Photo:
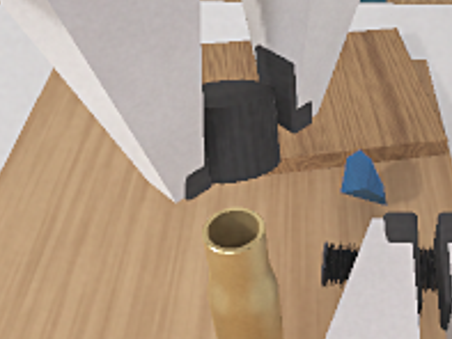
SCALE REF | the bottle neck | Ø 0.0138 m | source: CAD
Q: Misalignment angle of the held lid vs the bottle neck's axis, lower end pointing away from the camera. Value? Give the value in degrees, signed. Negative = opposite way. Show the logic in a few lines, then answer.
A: If it were straight, the held lid would be seen about 49° from end-on
It's seen about 69° from end-on
Its tail end leans 69 - 49 = 20° away from the camera, so its lower end points towards the camera
Final answer: -20
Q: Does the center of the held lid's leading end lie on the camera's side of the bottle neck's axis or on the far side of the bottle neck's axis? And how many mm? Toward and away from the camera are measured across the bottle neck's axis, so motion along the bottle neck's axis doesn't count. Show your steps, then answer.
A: Lower end at (231, 164), bottle neck at (233, 228)
Gap along the axis ≈ 19.1 mm
Pushed straight on, it lands at (241, 229)
Its miss has a component of 2.1 px towards the camera
Scale that way ≈ 3.34 px/mm
Offset = 2.1 / 3.34 = 0.6 mm
Final answer: Camera's side, 0.6 mm
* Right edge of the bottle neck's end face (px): (265, 223)
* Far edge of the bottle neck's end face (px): (230, 207)
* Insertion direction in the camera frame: [-0.02, 0.75, 0.66]
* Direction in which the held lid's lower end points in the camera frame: [0.05, 0.93, 0.38]
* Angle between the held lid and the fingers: 20 degrees
